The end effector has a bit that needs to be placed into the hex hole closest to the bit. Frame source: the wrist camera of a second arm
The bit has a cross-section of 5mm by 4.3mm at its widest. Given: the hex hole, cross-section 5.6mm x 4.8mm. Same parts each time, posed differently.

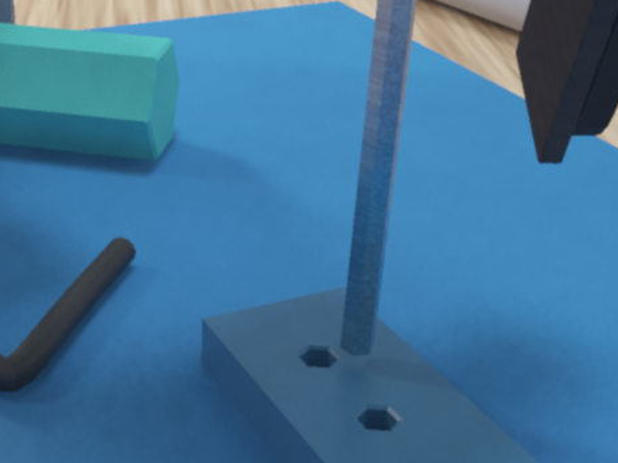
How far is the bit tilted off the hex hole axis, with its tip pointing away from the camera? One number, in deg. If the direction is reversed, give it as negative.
0
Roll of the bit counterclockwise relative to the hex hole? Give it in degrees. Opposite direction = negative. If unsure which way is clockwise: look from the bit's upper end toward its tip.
14
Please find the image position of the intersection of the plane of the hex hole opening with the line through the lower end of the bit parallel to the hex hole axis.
(355, 361)
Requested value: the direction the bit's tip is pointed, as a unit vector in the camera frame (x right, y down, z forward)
[-0.03, 0.85, 0.52]

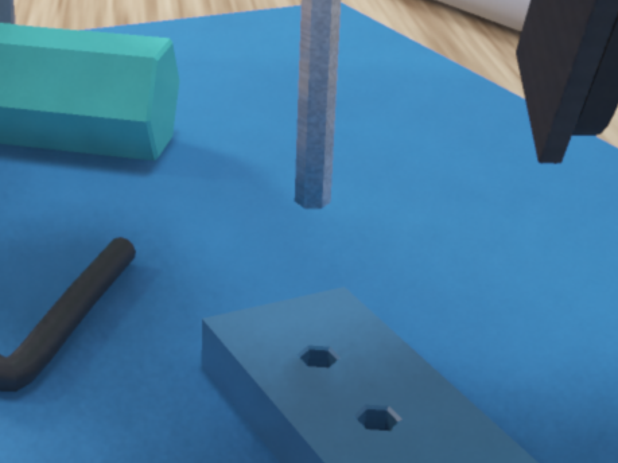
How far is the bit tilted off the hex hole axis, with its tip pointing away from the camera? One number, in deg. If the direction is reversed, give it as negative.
-2
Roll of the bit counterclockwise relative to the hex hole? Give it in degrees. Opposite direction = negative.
2
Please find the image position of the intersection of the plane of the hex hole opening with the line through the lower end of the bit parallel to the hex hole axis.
(302, 345)
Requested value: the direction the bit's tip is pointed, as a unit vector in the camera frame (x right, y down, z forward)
[0.00, 0.88, 0.48]

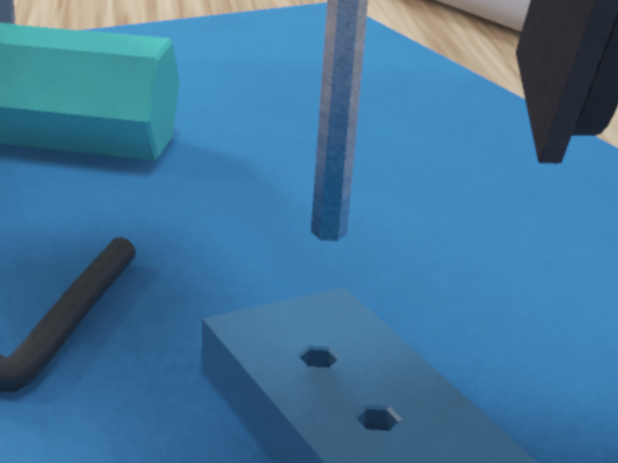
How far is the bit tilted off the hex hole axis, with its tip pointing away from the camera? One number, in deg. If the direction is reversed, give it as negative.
0
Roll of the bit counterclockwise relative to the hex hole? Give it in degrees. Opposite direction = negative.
0
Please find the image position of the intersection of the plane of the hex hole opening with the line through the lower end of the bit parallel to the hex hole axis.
(318, 356)
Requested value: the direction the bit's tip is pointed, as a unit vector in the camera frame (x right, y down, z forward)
[-0.02, 0.86, 0.51]

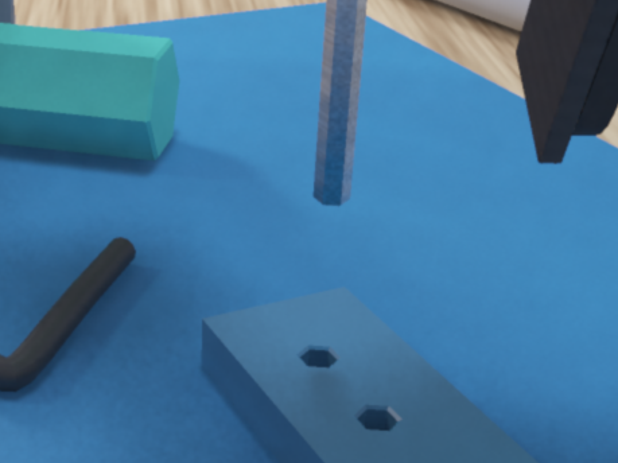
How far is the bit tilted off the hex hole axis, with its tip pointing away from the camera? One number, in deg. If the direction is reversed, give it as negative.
0
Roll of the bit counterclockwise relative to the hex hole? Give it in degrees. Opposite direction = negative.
0
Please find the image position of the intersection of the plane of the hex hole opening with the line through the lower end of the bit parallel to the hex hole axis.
(318, 356)
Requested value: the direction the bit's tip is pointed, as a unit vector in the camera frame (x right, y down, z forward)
[-0.02, 0.86, 0.52]
